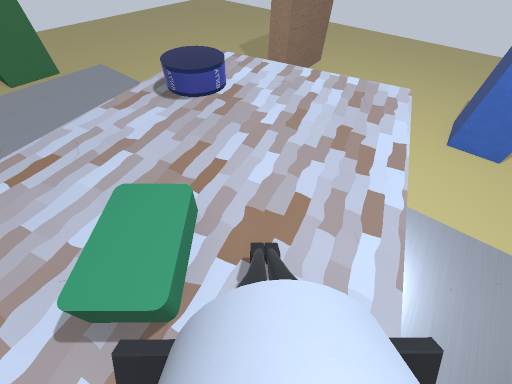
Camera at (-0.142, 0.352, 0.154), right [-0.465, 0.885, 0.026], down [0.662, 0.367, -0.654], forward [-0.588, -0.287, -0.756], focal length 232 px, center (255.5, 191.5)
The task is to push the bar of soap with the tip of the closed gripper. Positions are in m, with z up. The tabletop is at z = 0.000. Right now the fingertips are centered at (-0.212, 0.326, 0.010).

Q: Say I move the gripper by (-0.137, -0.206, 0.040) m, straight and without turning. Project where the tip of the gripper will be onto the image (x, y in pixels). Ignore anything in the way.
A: (158, 58)

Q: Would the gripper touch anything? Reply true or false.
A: false

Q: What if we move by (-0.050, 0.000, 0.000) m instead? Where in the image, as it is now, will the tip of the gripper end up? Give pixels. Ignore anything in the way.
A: (291, 198)

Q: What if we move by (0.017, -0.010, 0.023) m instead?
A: (236, 245)

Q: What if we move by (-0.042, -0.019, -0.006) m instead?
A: (266, 200)

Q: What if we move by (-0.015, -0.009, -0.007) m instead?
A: (261, 231)

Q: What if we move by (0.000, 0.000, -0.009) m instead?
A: (263, 253)
